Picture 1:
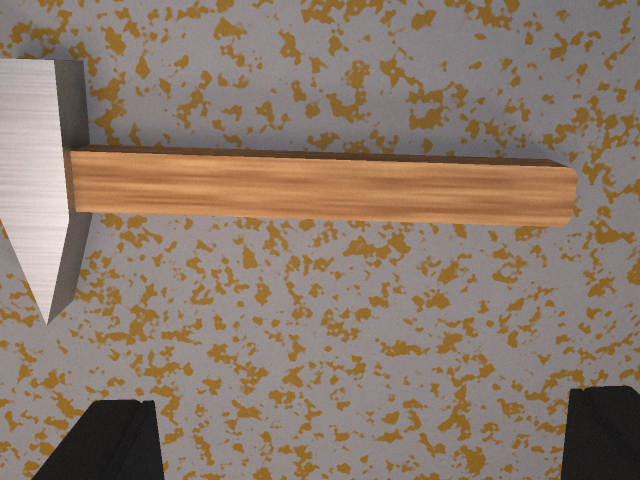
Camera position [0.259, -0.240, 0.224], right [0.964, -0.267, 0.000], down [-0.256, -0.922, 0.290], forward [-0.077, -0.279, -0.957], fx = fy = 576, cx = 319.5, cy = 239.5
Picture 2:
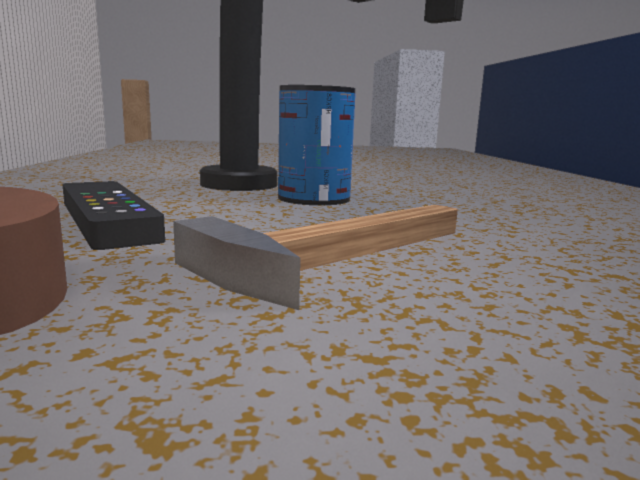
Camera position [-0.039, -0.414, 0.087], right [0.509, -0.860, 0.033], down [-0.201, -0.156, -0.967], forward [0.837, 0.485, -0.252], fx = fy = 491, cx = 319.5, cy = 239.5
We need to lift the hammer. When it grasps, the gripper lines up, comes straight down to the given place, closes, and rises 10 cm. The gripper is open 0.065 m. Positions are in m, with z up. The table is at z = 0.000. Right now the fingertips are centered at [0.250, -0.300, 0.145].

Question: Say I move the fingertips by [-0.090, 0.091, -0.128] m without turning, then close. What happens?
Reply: It's held firmly, and lifts cleanly.

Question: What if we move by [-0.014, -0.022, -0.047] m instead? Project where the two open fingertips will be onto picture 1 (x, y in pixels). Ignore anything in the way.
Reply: [189, 420] and [446, 413]

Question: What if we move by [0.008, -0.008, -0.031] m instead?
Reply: [248, 385] and [547, 377]

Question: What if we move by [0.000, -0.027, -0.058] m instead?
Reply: [252, 399] and [491, 392]

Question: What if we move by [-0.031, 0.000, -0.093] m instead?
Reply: [148, 289] and [350, 283]
